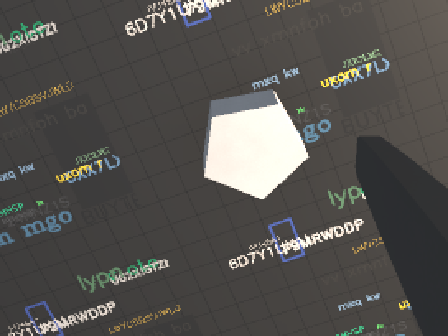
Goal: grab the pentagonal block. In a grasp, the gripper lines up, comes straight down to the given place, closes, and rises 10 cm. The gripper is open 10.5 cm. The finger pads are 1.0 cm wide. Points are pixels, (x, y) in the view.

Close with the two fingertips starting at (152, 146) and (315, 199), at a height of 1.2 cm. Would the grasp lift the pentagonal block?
Yes.
